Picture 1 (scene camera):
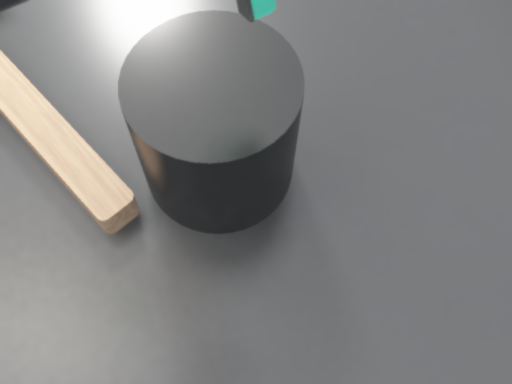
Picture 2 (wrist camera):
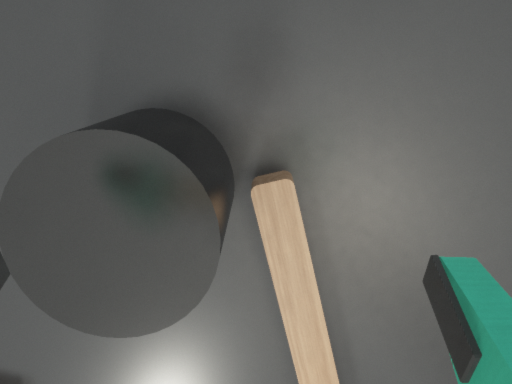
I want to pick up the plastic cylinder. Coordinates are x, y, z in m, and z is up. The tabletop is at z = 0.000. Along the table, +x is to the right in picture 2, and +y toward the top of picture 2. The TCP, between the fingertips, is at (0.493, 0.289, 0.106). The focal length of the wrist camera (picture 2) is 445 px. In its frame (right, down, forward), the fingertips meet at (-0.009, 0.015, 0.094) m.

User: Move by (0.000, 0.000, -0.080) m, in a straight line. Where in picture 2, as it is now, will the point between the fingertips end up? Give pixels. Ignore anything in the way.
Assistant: (236, 174)

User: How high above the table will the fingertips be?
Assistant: 0.027 m

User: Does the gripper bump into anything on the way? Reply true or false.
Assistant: true

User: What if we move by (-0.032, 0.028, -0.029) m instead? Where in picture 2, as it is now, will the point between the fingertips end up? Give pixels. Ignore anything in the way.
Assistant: (101, 115)

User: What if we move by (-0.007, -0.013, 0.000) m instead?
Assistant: (184, 316)

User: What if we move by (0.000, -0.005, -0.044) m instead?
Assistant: (230, 218)
